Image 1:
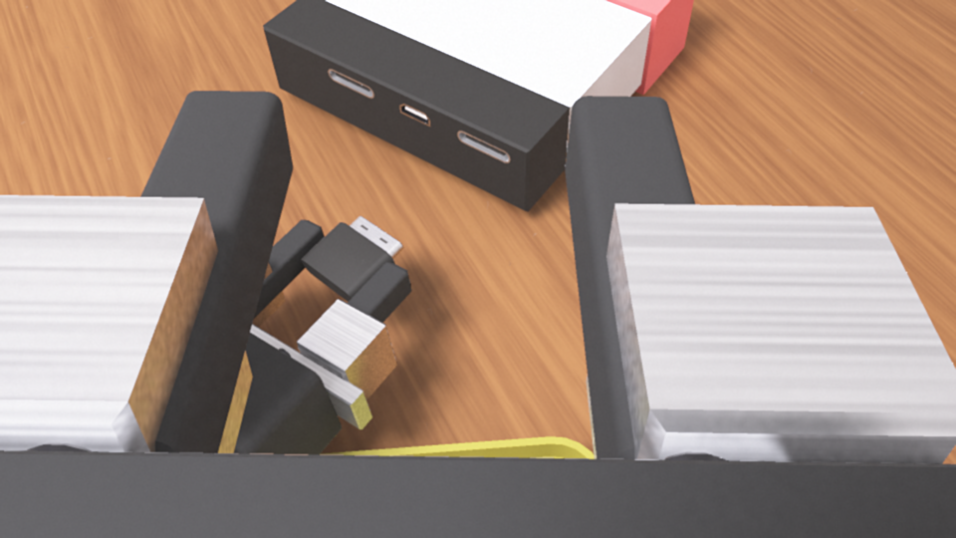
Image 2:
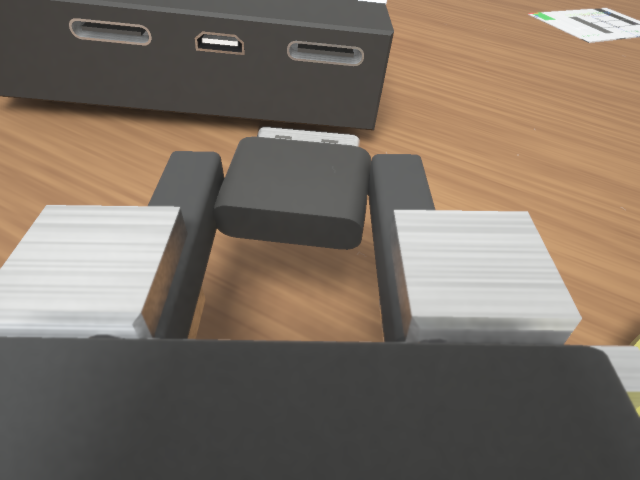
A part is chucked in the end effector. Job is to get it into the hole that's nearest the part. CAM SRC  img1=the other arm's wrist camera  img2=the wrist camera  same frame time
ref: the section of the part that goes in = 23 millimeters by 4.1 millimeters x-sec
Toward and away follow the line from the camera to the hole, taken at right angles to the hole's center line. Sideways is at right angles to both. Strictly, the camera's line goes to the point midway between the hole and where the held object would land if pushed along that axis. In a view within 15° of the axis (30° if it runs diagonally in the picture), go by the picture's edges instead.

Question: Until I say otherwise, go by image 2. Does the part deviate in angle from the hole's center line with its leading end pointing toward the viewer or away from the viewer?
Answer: toward
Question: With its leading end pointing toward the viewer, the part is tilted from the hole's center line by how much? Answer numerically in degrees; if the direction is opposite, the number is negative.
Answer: 8
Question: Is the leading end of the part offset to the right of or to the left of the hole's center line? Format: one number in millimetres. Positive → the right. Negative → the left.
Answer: -3.8
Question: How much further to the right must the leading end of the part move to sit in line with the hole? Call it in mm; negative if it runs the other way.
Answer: 3.8
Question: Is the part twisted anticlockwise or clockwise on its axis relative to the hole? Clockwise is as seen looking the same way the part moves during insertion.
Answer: anticlockwise
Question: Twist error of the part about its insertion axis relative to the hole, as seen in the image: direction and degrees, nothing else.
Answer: counterclockwise 5°
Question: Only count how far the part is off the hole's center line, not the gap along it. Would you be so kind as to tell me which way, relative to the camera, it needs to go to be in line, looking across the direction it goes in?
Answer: Away from the camera
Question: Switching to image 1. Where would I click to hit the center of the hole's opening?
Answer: (483, 146)
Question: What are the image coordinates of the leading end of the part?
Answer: (381, 231)
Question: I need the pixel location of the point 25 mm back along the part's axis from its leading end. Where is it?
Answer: (331, 279)
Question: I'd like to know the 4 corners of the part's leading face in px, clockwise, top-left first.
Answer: (358, 214), (401, 243), (404, 249), (362, 220)
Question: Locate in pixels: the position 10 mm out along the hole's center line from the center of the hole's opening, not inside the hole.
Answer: (468, 162)
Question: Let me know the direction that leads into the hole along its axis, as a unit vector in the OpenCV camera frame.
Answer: [0.58, -0.66, 0.49]
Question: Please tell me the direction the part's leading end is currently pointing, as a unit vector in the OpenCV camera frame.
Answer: [0.66, -0.68, 0.32]
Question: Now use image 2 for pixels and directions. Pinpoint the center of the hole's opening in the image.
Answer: (325, 53)
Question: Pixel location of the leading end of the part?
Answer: (308, 137)
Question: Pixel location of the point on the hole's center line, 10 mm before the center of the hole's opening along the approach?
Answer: (325, 66)
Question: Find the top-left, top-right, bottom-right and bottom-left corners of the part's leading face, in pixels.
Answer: (258, 125), (360, 134), (358, 149), (260, 140)
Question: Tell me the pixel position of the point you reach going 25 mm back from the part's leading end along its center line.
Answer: (288, 221)
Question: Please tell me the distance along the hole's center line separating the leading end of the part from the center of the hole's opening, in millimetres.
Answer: 58.1 mm
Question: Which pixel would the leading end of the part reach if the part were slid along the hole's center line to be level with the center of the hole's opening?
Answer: (314, 41)
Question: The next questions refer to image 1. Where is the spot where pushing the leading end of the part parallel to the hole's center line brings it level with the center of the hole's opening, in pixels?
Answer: (474, 136)
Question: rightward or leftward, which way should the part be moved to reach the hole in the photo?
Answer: rightward
